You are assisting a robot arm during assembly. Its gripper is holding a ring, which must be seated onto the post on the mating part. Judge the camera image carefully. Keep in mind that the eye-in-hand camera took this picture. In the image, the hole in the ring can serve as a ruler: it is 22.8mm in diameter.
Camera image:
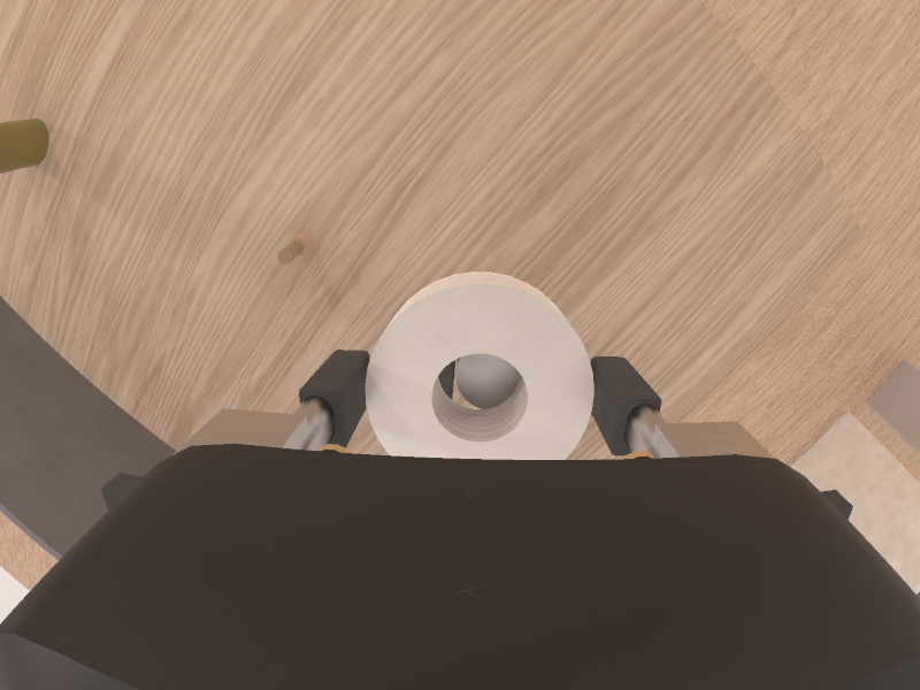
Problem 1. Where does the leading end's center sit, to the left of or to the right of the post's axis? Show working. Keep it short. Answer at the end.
Leading end at (479, 371), post at (493, 376)
Gap along the axis ≈ 0.1 mm
Pushed straight on, it lands at (479, 371)
Its miss has a component of 13.7 px to the left
Scale that way ≈ 3.64 px/mm
Offset = 13.7 / 3.64 = 3.8 mm
So: Left
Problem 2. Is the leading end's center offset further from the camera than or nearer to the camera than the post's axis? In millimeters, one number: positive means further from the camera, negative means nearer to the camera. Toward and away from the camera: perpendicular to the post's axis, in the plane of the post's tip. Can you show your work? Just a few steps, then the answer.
Leading end at (479, 371), post at (493, 376)
Gap along the axis ≈ 0.1 mm
Pushed straight on, it lands at (479, 371)
Its miss has a component of 5.7 px nearer to the camera
Scale that way ≈ 3.42 px/mm
Offset = 5.7 / 3.42 = 1.7 mm
So: -1.7
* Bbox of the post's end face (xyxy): [455, 340, 530, 410]
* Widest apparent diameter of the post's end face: 75 px
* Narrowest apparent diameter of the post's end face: 70 px
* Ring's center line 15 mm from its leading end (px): (479, 392)
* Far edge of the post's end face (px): (494, 410)
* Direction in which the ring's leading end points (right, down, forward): [0.03, -0.29, 0.96]
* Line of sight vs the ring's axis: 20°
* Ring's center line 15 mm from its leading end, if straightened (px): (479, 392)
